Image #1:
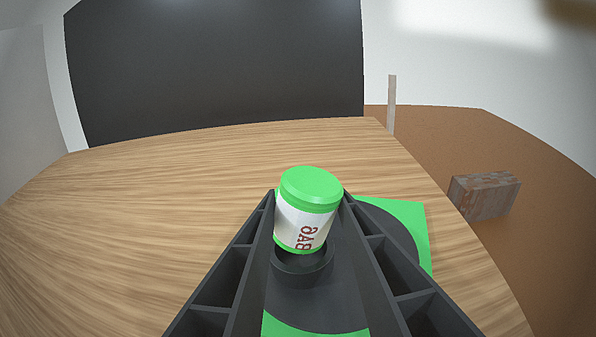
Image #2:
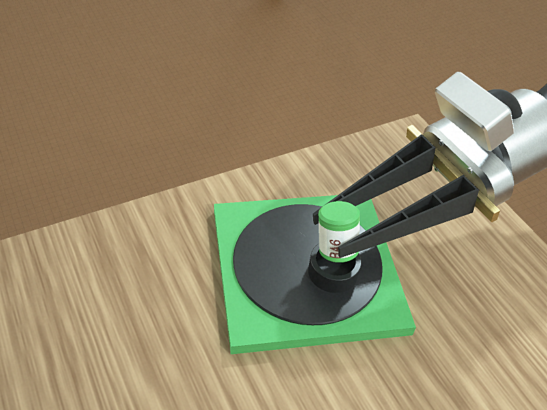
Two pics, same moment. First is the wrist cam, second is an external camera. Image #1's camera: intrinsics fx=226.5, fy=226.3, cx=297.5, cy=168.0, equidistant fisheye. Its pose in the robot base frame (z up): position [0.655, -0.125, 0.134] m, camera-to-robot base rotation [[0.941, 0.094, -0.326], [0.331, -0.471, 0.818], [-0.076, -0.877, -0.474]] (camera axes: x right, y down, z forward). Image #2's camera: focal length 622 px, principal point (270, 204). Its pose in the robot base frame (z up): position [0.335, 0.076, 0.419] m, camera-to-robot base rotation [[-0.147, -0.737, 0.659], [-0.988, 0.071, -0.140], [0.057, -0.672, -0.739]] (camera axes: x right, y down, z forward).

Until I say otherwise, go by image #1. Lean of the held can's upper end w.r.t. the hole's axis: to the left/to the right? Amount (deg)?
Right, 16°
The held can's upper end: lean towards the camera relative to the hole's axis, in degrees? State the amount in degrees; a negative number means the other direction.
2
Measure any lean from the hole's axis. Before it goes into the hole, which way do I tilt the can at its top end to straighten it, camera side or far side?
Far side
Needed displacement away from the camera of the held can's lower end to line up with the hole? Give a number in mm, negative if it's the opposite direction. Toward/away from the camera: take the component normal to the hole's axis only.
0.5
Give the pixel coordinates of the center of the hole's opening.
(300, 246)
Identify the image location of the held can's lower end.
(297, 235)
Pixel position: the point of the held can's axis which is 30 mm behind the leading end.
(309, 193)
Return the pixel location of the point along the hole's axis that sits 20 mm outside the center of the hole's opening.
(298, 222)
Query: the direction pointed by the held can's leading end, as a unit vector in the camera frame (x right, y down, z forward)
[-0.20, 0.85, 0.48]
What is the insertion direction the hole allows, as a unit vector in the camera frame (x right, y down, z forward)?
[0.08, 0.88, 0.47]
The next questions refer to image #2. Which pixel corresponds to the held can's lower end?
(339, 251)
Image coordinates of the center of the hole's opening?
(335, 259)
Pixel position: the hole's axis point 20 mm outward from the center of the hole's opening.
(339, 243)
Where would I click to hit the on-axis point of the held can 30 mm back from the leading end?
(339, 219)
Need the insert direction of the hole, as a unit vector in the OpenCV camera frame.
[-0.06, 0.67, 0.74]
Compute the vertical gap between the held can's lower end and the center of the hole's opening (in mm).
10.3 mm
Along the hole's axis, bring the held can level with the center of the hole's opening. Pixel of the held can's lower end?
(337, 259)
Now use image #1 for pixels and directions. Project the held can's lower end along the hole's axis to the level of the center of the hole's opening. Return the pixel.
(298, 247)
